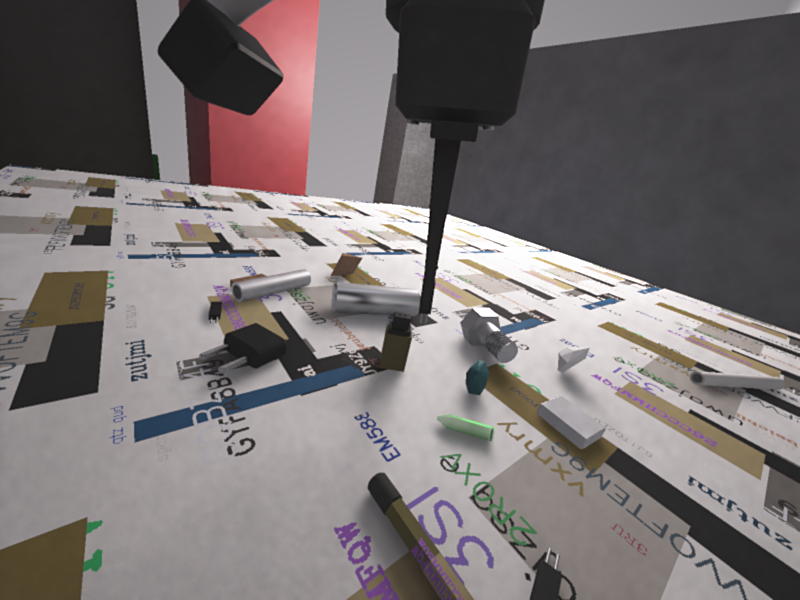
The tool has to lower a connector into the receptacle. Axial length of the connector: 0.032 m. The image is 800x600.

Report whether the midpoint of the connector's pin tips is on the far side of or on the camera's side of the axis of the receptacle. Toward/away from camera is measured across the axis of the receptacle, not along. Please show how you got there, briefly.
Bottom at (423, 322), receptacle at (402, 315)
Gap along the axis ≈ 2.4 mm
Pushed straight in, it lands at (422, 325)
Its miss has a component of 5.8 px towards the camera
Scale that way ≈ 0.63 px/mm
Offset = 5.8 / 0.63 = 9.2 mm
=> camera's side
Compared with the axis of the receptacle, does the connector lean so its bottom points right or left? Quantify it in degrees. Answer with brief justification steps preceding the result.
Bottom at (423, 322)
10 mm back along its center line: (425, 310)
If it were straight, that would be at (426, 309)
The difference has a component of 1.4 px left
At about 1.51 px/mm, that's 1.4 / 1.51 = 0.9 mm
Its top leans asin(0.9 / 10) = 5° that way, so its bottom points right
=> right, 5°
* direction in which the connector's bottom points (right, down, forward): [-0.09, 0.87, 0.48]
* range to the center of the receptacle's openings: 22.7 cm
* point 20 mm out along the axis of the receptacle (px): (408, 289)
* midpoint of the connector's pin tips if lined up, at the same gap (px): (403, 312)
